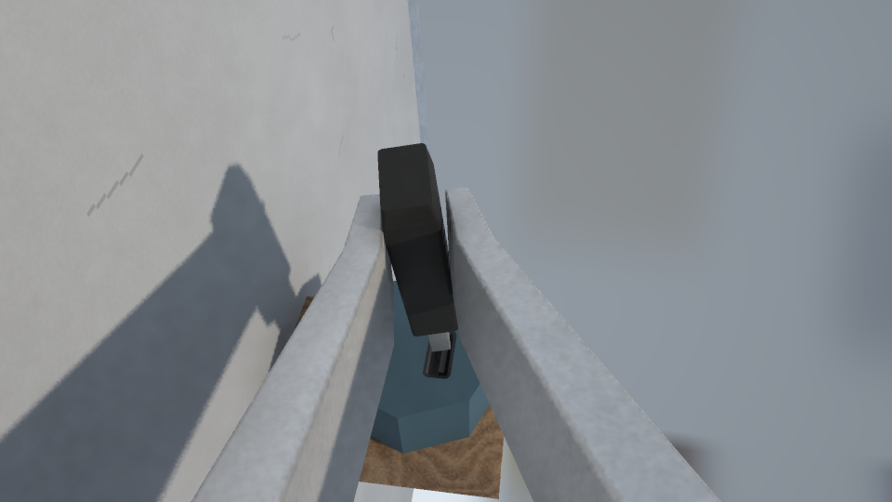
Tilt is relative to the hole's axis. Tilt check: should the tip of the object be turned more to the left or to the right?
left
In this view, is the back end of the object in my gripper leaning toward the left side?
Yes
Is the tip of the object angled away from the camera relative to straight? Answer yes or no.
yes
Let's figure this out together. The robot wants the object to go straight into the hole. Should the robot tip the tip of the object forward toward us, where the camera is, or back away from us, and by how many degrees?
Forward toward us, 8.3 degrees.
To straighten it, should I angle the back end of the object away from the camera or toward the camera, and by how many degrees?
Away from the camera, 8.3 degrees
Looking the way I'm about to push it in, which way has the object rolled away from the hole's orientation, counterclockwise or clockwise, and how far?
Counterclockwise, 13.2°.
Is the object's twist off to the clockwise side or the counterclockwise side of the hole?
counterclockwise
